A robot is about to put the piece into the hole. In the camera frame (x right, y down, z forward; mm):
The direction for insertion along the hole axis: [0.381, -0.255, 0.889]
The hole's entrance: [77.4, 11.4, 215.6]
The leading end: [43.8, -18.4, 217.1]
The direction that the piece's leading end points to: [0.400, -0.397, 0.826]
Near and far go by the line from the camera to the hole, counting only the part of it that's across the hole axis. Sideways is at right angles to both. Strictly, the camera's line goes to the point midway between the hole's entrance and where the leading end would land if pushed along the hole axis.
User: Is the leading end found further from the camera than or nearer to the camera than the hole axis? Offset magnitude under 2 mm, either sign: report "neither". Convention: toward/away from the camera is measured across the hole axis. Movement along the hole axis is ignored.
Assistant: nearer
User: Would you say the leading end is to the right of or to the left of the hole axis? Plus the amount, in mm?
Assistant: 43 mm left
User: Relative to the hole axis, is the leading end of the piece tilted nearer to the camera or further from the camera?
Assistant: nearer
